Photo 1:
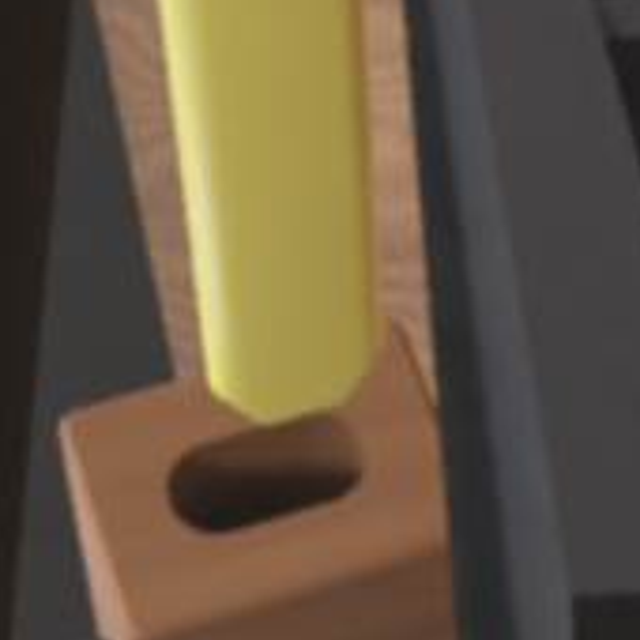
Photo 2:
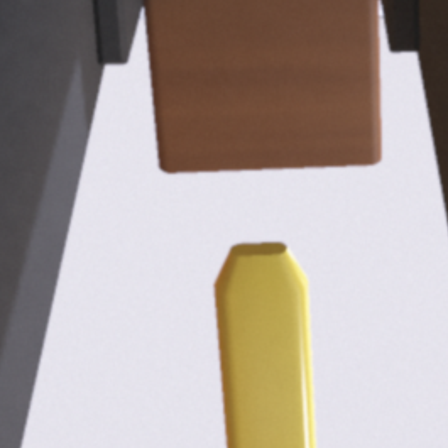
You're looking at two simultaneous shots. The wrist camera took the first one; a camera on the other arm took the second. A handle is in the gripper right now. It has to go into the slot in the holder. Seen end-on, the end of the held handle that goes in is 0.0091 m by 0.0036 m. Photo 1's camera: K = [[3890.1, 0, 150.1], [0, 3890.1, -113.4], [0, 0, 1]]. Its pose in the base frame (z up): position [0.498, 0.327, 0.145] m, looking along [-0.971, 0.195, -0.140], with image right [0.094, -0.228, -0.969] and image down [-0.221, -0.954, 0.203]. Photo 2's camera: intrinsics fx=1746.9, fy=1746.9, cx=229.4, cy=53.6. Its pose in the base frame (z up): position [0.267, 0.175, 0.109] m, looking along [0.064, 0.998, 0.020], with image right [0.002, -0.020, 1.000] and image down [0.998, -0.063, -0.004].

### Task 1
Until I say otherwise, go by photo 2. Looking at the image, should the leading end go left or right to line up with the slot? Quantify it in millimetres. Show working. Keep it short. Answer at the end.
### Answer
Leading end at (258, 248), slot at (270, 129)
Gap along the axis ≈ 11.7 mm
Pushed straight in, it lands at (251, 144)
Its miss has a component of 19.2 px left
Scale that way ≈ 10.84 px/mm
Offset = 19.2 / 10.84 = 1.8 mm
So: 1.8 mm right

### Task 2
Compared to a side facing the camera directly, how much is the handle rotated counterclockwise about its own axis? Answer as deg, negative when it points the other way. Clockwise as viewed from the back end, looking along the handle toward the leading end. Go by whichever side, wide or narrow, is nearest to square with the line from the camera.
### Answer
2

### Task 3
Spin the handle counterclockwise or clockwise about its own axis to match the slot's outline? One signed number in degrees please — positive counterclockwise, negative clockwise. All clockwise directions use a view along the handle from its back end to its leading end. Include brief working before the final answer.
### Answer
Across its leading end, its midline runs from (230, 250) to (286, 247)
Matched to the slot, that would run from (230, 249) to (286, 247)
So it's rolled about 0°
So: 0

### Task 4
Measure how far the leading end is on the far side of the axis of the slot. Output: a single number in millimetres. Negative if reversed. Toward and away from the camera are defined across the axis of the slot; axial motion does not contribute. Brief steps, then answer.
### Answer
Photo 2: leading end at (258, 248), slot at (270, 129)
Photo 1: leading end at (300, 396), slot at (266, 472)
Let g be the gap along the axis, d the offset away from photo 2's camera, and s the offset to the right in photo 2
s ≈ -1.8 mm
In photo 2 it looks 11.2 mm out along the axis: 0.85 g - 0.52 d = 11.2
In photo 1 it looks 3.7 mm out along the axis: 0.47 g + 0.87 d - 0.15 s = 3.7
Solving: g = 11.7 mm, d = -2.4 mm
So: -2.4

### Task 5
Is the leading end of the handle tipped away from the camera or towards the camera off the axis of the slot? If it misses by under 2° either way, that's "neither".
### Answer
neither
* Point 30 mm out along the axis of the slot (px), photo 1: (234, 181)
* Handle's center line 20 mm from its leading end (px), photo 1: (281, 192)
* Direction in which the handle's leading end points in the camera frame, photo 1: [0.08, 0.59, 0.80]
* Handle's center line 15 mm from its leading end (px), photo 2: (266, 372)
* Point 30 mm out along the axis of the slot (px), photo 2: (284, 382)
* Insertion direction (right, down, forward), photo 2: [-0.06, -0.87, -0.48]
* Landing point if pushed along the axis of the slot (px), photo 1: (309, 500)

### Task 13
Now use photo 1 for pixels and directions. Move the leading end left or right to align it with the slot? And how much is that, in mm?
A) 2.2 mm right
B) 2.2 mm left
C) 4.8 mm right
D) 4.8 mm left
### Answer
B

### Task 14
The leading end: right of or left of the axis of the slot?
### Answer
Right
